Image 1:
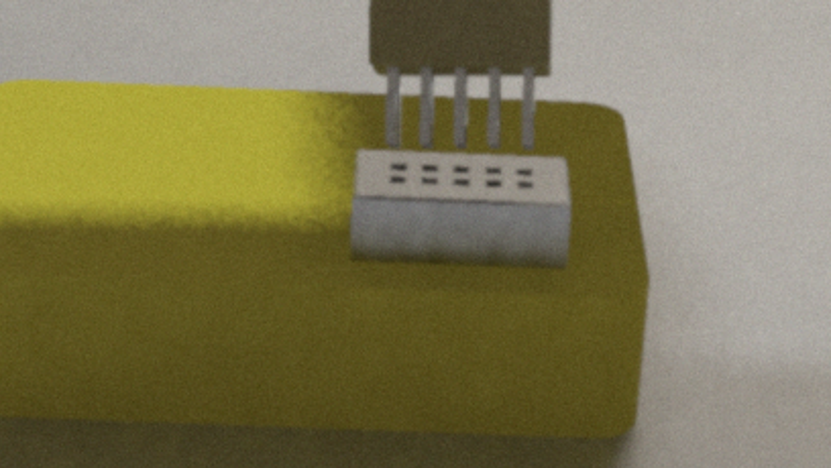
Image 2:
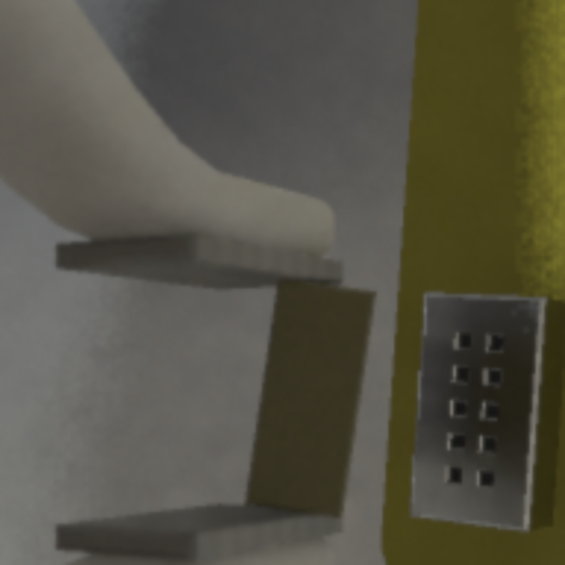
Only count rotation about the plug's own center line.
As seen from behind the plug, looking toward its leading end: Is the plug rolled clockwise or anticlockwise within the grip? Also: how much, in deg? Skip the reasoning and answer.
Clockwise, 9°
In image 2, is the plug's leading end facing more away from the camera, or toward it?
Away
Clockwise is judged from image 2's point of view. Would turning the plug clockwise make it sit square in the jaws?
No
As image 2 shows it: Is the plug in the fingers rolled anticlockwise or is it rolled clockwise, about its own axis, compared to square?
Clockwise
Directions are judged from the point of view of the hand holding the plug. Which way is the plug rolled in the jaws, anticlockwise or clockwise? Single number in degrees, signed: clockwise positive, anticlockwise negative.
9
